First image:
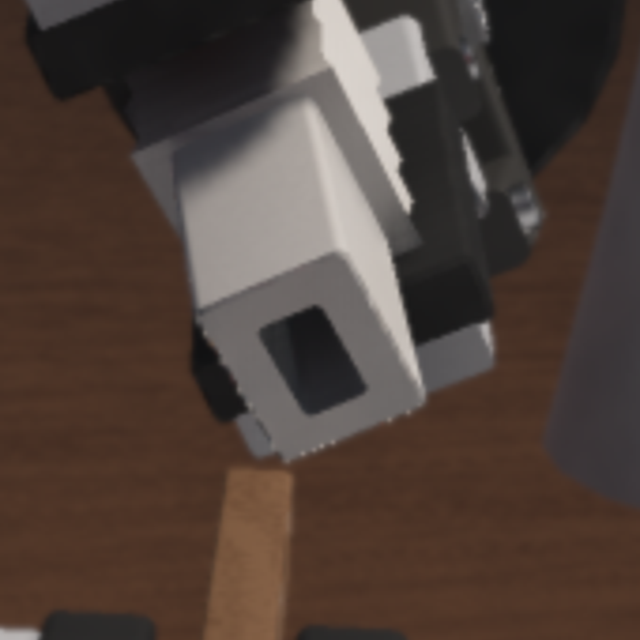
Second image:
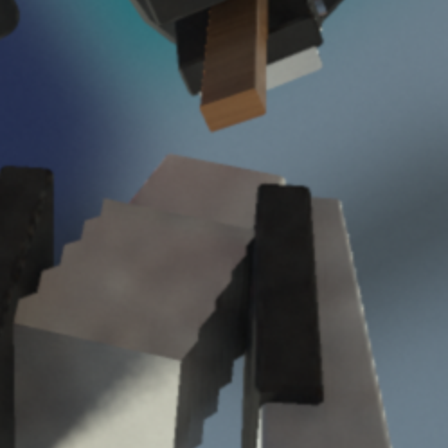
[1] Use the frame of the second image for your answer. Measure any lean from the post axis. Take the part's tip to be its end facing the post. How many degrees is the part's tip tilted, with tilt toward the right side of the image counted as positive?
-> 14°

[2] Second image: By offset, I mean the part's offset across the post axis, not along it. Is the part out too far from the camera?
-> Yes

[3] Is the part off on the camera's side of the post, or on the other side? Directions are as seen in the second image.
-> the other side

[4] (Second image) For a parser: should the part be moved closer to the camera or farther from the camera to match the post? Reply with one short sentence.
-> It should be moved closer to the camera.

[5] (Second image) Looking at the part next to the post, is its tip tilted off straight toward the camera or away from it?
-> Its tip is tilted off away from the camera.

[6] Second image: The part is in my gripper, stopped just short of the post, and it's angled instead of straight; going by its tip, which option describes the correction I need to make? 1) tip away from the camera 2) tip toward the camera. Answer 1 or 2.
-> 2

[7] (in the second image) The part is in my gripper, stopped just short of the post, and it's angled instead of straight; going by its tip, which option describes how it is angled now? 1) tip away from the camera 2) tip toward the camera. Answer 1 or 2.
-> 1

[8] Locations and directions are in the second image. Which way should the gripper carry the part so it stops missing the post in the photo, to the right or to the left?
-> It should carry it to the right.

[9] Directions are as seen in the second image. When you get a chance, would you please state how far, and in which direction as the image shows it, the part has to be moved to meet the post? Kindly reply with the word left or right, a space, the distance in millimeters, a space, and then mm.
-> right 0.6 mm

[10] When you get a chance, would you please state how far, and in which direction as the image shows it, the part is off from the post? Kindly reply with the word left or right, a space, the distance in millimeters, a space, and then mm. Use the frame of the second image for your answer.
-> left 0.6 mm

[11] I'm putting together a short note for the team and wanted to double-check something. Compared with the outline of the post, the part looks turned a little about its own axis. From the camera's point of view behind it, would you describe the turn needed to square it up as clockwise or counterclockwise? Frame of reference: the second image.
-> Counterclockwise

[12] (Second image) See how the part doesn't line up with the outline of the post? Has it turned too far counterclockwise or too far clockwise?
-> clockwise

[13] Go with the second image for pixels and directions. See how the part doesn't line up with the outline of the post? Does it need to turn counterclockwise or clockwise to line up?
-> counterclockwise
